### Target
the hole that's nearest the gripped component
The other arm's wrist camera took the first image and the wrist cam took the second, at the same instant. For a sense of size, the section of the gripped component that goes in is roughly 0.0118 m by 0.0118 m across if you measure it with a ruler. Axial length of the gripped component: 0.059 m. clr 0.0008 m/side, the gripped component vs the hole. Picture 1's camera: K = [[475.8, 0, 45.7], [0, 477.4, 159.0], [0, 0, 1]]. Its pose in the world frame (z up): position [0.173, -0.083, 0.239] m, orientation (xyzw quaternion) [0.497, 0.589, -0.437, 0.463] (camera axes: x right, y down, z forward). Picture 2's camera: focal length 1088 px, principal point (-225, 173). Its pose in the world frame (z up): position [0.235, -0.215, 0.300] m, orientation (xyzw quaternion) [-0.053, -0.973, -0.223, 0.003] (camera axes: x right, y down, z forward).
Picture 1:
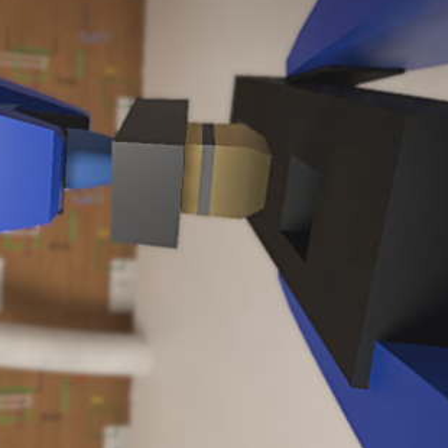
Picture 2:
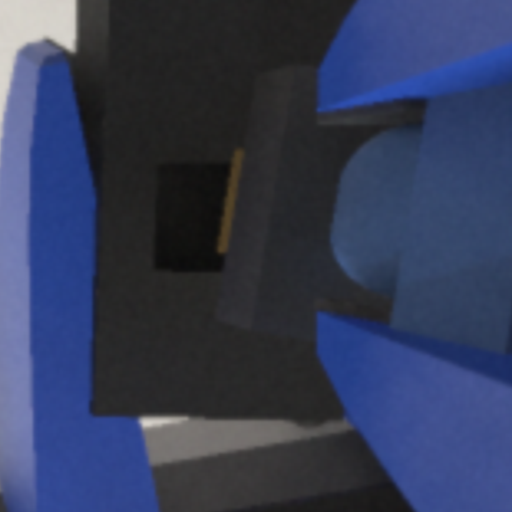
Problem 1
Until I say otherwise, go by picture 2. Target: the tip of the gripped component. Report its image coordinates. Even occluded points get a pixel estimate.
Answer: (267, 209)
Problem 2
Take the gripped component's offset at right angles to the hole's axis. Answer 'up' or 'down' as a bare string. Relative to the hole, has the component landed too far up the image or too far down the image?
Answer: up
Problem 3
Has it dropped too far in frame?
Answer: No
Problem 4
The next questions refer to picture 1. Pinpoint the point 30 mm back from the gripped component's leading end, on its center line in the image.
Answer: (79, 158)
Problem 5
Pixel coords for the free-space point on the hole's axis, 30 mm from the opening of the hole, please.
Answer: (104, 188)
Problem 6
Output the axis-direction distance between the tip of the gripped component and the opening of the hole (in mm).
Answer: 5.1 mm
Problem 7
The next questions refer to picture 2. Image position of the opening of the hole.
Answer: (211, 217)
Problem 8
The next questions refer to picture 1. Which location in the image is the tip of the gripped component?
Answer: (264, 171)
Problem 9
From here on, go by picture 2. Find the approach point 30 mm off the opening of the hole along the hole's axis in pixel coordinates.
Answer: (330, 257)
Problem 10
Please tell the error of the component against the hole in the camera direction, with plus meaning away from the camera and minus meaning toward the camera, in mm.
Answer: +3.9 mm
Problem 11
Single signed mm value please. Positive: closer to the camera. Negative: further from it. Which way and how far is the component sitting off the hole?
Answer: -3.9
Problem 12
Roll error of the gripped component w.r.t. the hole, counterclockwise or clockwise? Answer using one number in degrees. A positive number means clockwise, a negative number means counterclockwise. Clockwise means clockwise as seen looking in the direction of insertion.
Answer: 8.9
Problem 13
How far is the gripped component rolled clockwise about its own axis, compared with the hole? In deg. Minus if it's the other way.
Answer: 8.9
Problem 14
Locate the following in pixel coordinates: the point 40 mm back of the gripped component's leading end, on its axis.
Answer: (466, 213)
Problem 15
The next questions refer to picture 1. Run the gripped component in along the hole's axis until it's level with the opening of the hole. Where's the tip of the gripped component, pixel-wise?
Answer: (299, 174)
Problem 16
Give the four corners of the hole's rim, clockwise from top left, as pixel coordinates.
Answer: (291, 154), (320, 173), (305, 263), (279, 230)
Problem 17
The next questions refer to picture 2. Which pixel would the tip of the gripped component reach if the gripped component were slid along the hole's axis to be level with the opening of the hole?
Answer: (249, 204)
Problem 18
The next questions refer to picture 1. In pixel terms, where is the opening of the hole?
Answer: (297, 205)
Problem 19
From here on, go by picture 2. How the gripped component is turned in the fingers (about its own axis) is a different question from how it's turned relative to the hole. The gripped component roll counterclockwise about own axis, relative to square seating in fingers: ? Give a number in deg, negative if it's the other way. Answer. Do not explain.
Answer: -8.9
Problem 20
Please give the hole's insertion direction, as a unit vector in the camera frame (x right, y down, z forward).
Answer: [0.03, -0.08, 1.00]
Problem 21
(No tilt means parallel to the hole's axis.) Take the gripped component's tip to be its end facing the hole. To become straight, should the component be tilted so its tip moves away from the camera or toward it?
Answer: It should be tilted so its tip moves toward the camera.
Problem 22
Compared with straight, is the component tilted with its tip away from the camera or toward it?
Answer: It's tilted with its tip away from the camera.
